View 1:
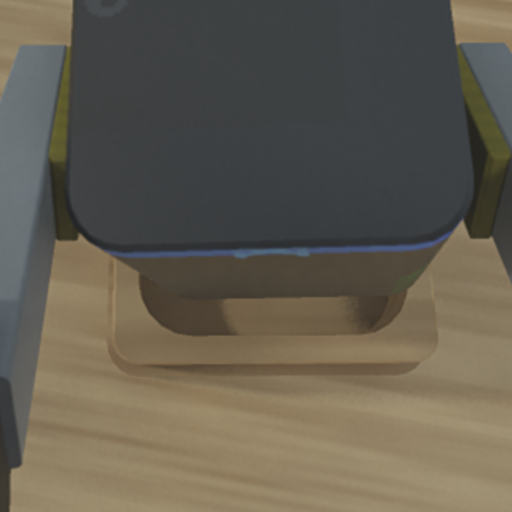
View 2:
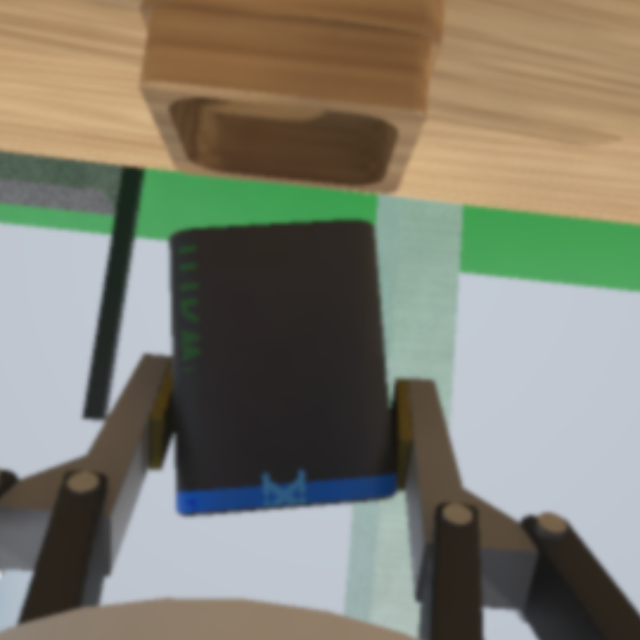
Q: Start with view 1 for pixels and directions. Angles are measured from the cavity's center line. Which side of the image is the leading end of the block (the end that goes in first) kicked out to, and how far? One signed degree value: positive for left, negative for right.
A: -9°
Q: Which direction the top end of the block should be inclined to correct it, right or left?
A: It should be inclined to the right.
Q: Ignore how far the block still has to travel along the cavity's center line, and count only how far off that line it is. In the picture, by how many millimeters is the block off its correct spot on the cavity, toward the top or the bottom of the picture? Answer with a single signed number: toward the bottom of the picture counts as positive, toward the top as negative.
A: -1.4 mm
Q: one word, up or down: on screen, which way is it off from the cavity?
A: up
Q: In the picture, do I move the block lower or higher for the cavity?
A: Move it lower in the picture.
